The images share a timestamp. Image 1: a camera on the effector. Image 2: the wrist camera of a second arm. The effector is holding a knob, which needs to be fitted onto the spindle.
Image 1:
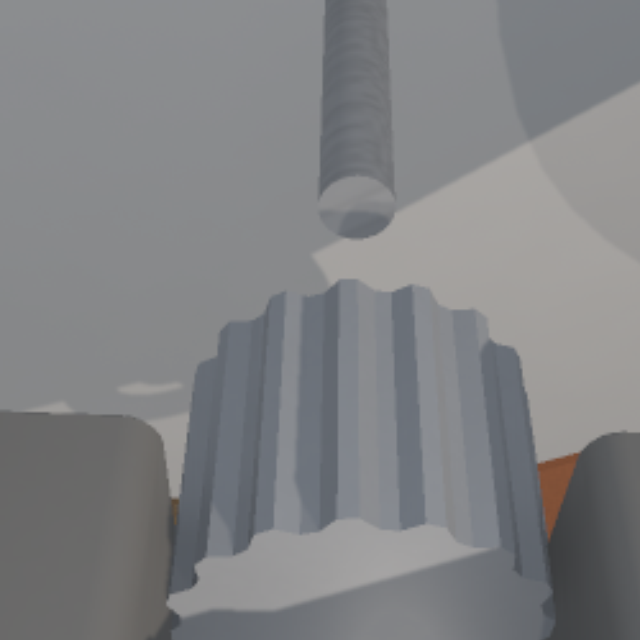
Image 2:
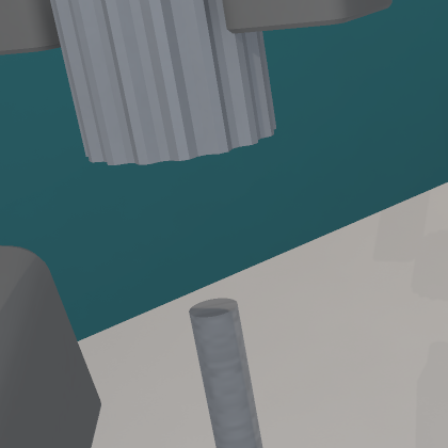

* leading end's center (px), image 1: (358, 405)
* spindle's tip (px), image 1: (356, 208)
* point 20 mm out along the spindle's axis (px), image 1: (357, 393)
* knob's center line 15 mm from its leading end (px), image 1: (360, 598)
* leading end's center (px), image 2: (182, 141)
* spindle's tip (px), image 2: (213, 307)
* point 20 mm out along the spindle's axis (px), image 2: (183, 151)
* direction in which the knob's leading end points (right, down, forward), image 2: [0.11, 0.92, 0.37]
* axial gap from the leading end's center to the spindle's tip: 21 mm
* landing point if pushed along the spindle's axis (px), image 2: (213, 307)
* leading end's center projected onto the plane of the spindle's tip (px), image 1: (357, 207)
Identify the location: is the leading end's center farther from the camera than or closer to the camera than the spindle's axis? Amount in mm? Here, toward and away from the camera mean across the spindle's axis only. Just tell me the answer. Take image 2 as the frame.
0 mm
